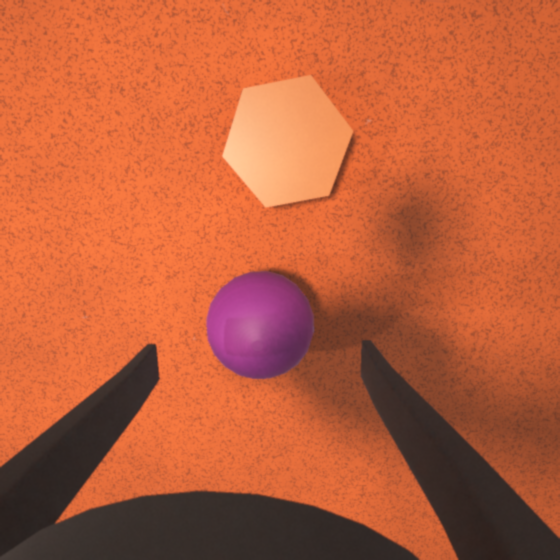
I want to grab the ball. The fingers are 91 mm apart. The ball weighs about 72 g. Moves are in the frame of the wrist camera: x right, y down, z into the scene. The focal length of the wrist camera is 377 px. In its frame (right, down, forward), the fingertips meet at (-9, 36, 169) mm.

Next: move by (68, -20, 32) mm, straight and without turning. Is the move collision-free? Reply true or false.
false

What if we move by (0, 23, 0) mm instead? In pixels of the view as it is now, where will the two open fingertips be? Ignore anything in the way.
(158, 414) and (360, 410)

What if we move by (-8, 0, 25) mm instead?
(157, 352) and (334, 349)
